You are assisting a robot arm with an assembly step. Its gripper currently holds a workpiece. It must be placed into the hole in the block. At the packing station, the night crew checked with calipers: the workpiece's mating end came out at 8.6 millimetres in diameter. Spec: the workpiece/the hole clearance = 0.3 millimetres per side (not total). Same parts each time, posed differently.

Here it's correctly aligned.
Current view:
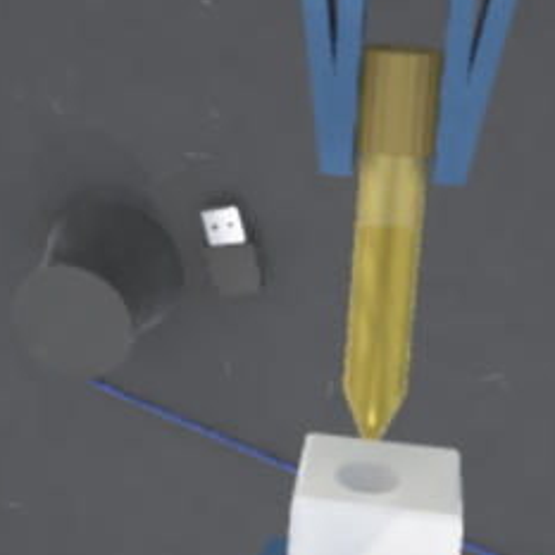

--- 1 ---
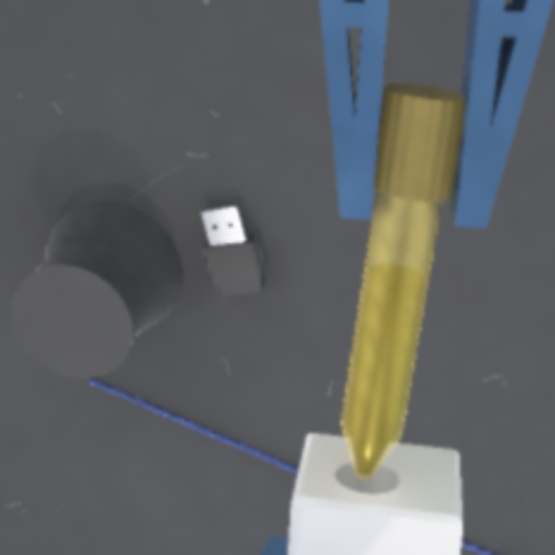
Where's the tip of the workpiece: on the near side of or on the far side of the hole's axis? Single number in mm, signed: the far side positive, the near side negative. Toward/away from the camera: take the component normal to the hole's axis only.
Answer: -1.6
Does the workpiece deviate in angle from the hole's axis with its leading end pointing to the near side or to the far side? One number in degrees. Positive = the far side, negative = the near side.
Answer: 0
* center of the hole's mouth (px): (367, 477)

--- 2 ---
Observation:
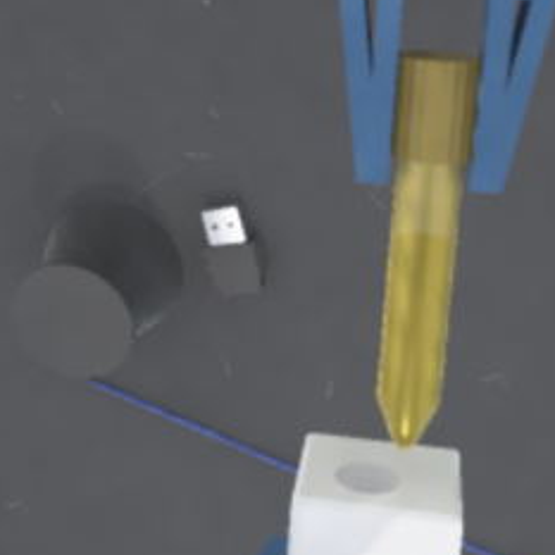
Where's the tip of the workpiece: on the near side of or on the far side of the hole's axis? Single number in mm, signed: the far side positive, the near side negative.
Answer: -0.5
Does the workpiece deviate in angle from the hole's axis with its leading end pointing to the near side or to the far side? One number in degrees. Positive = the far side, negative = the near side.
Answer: 0
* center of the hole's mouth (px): (367, 477)

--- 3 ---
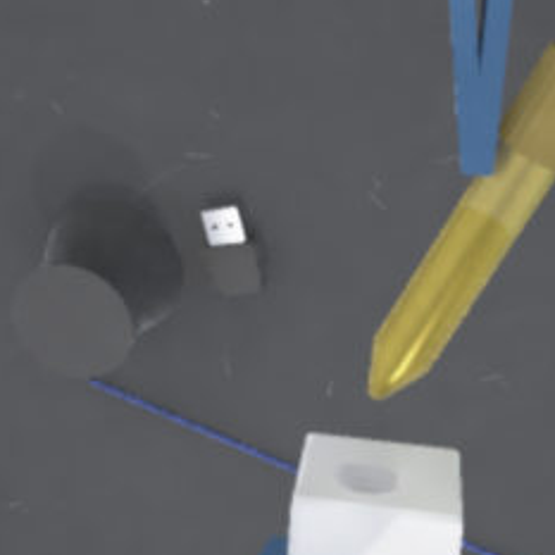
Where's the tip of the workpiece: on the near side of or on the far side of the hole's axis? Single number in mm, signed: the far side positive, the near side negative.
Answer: 3.7
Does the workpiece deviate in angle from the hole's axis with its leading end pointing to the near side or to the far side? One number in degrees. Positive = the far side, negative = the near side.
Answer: 6
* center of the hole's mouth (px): (367, 477)

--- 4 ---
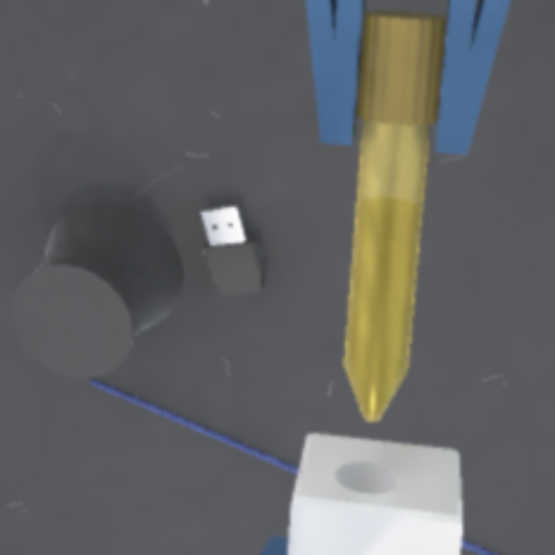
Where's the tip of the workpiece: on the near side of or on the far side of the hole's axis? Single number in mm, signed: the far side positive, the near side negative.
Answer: -2.7
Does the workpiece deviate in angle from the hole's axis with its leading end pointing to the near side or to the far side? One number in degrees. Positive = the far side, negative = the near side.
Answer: 0
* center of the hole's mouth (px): (367, 477)

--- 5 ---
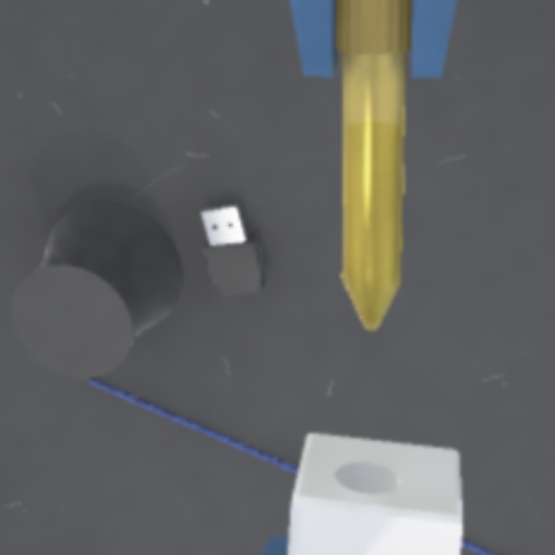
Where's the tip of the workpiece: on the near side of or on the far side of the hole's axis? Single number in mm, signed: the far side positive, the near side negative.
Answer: 12.6
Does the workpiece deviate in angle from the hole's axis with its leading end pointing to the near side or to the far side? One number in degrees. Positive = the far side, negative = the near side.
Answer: 5
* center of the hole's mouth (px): (367, 477)

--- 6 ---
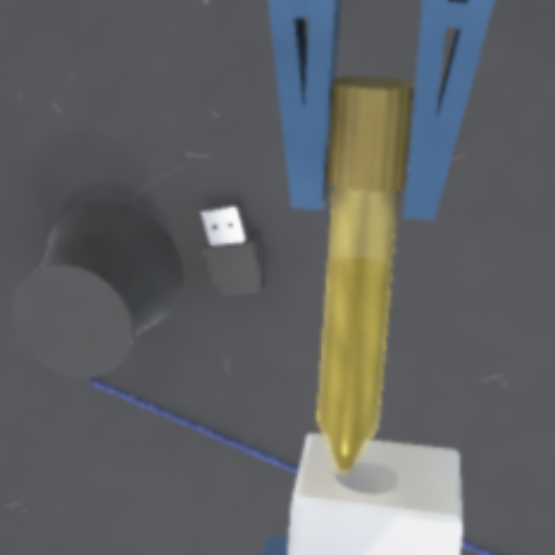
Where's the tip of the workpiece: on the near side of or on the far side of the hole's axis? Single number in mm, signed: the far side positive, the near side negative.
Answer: -1.9
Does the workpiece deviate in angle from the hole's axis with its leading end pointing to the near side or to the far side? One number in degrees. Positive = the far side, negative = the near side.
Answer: 0
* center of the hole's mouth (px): (367, 477)
